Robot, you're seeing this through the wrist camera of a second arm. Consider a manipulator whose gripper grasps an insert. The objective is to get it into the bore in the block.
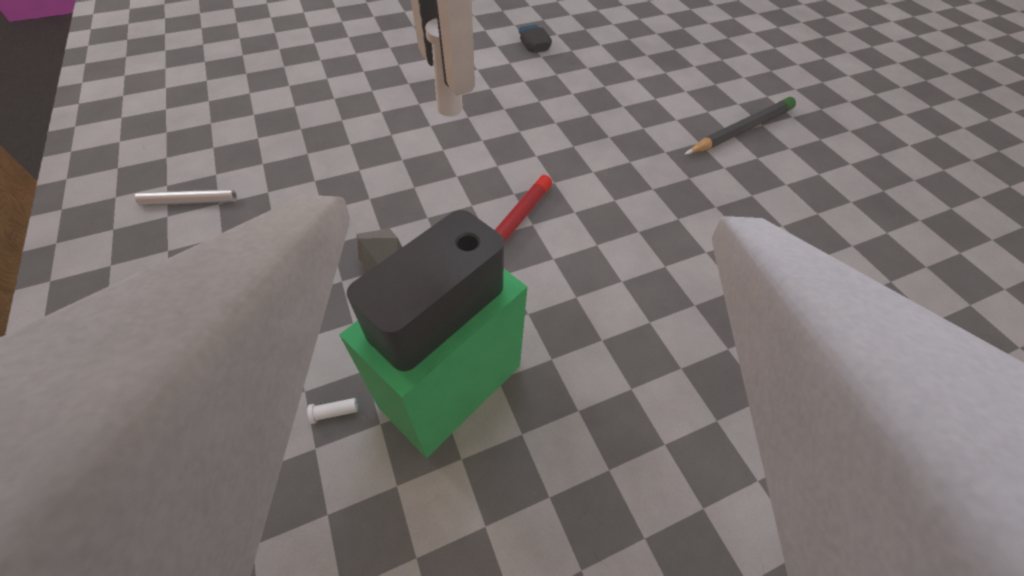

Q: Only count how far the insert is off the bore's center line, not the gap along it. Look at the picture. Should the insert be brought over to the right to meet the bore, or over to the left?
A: right

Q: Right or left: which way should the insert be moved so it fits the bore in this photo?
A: right

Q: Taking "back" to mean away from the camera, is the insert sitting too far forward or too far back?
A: too far back
